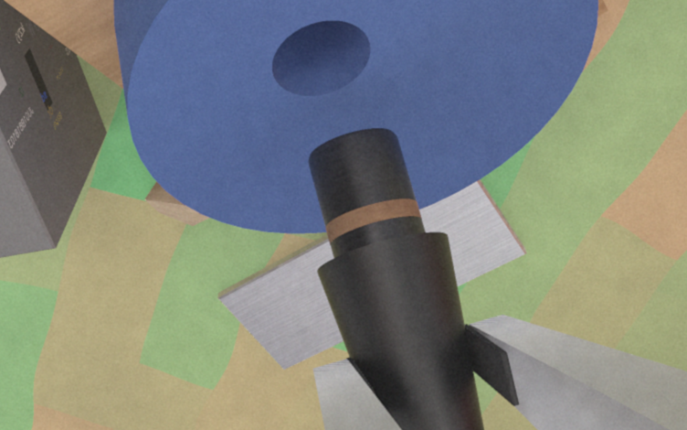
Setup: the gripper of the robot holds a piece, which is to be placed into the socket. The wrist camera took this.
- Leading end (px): [351, 146]
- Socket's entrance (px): [321, 59]
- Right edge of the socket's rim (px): [369, 43]
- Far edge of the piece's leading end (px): [356, 158]
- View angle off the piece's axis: 72 deg
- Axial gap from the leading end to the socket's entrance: 14 mm
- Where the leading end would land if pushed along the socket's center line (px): [335, 96]
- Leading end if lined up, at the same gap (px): [338, 111]
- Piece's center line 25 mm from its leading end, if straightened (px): [383, 245]
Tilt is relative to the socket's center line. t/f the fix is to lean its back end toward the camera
true
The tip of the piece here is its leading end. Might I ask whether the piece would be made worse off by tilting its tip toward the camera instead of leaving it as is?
Yes
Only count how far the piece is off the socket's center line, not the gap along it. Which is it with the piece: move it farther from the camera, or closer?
Move it closer to the camera, 12 mm.
